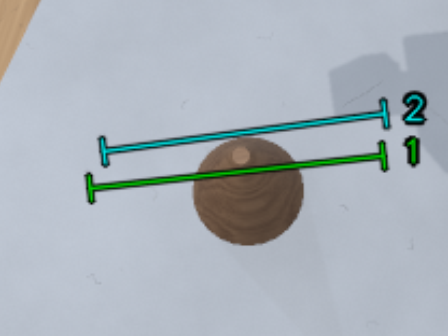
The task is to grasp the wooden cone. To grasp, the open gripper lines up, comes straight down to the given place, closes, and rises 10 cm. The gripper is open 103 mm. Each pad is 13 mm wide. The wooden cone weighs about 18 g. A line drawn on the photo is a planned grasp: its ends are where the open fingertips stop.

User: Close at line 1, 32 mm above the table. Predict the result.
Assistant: It's held firmly, and lifts cleanly.
